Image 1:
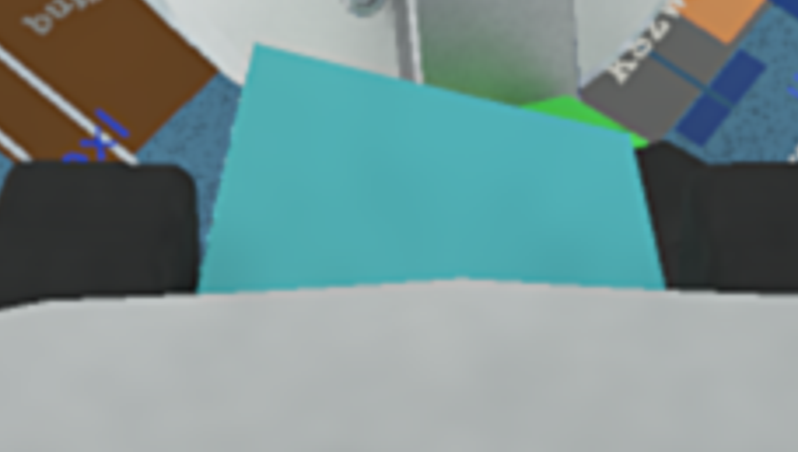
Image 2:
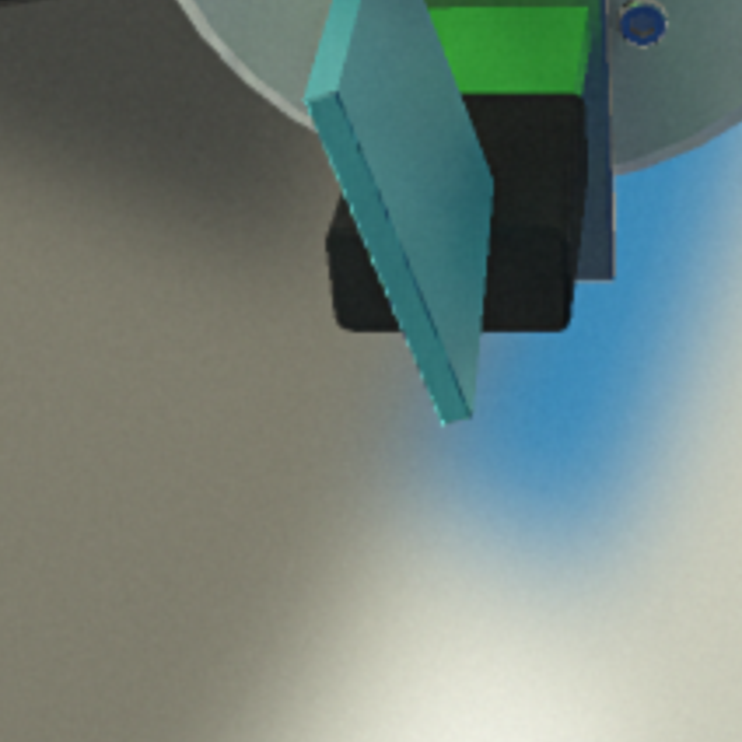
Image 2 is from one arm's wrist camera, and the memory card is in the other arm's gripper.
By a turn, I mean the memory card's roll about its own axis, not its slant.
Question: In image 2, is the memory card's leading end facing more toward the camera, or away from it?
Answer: toward

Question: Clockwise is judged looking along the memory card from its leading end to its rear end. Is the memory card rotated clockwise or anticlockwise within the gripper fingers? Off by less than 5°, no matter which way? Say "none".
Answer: anticlockwise
